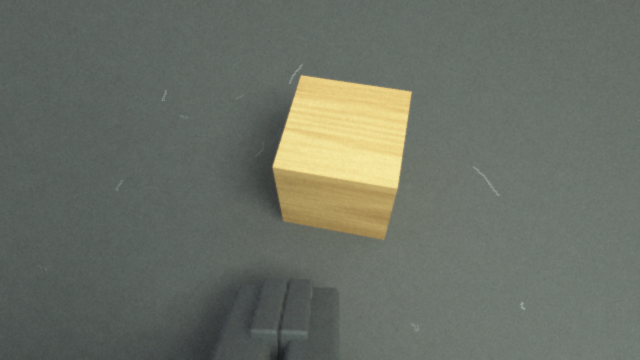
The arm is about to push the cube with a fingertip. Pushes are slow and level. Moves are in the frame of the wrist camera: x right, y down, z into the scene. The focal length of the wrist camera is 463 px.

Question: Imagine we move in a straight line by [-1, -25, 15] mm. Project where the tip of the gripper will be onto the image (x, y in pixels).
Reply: [290, 194]

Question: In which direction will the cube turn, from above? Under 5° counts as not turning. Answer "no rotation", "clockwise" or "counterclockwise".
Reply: clockwise

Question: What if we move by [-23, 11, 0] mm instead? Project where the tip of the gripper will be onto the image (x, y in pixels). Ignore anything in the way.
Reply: [189, 352]
